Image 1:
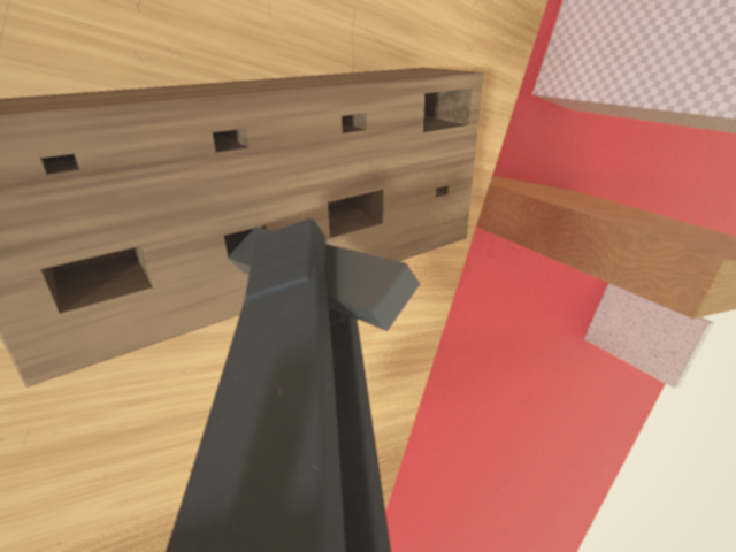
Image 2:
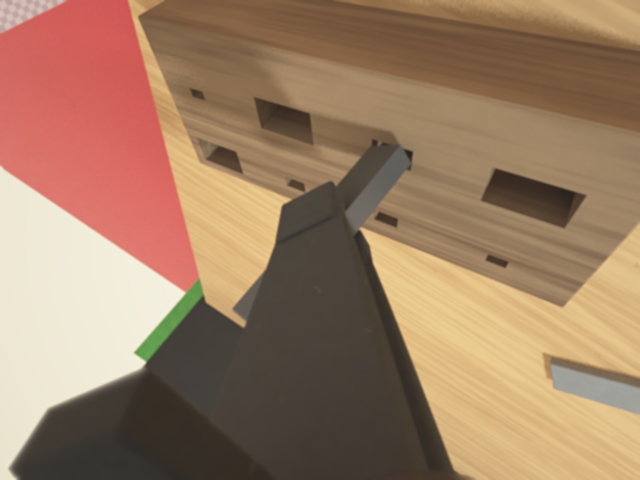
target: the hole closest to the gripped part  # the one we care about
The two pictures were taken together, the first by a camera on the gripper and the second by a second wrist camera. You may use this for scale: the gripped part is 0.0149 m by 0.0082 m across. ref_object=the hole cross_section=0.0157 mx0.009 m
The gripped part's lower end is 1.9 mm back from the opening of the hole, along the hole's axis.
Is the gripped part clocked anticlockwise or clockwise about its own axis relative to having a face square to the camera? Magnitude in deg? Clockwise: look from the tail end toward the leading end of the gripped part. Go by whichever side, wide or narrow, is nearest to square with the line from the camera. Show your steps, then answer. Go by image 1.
Across its leading end, its midline runs from (235, 264) to (261, 235)
Square to the camera, that would run from (242, 268) to (254, 231)
So it's rolled about 25° clockwise
Answer: clockwise, 25 deg

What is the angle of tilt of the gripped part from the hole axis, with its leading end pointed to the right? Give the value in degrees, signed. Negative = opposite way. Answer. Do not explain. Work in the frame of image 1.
-8

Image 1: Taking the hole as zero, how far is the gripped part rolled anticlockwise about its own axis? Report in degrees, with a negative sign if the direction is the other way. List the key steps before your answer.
Across its leading end, its midline runs from (235, 264) to (261, 235)
Matched to the hole, that would run from (230, 255) to (265, 244)
So it's rolled about 31° anticlockwise
Answer: 31

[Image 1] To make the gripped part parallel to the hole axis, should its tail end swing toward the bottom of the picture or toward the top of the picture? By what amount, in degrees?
down, 10 deg

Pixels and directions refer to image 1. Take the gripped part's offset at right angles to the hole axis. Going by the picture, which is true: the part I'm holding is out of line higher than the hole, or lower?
lower

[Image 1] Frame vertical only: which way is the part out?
Toward the bottom
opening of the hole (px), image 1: (247, 241)
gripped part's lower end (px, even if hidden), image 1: (248, 249)
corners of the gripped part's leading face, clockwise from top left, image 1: (254, 228), (267, 242), (242, 270), (228, 257)
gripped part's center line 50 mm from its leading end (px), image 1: (333, 277)
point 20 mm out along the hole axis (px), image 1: (269, 262)
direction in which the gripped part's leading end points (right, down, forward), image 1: [-0.67, -0.20, 0.72]
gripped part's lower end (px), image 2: (390, 153)
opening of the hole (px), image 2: (391, 155)
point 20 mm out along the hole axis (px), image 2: (366, 191)
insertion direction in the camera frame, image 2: [0.51, -0.71, 0.48]
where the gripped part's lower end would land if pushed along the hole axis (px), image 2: (393, 150)
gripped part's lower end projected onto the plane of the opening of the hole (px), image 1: (246, 247)

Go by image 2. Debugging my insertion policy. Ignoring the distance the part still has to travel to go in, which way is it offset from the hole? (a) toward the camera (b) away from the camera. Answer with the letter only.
a

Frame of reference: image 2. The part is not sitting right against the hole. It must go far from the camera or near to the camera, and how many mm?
Far from the camera, by 2.3 mm.
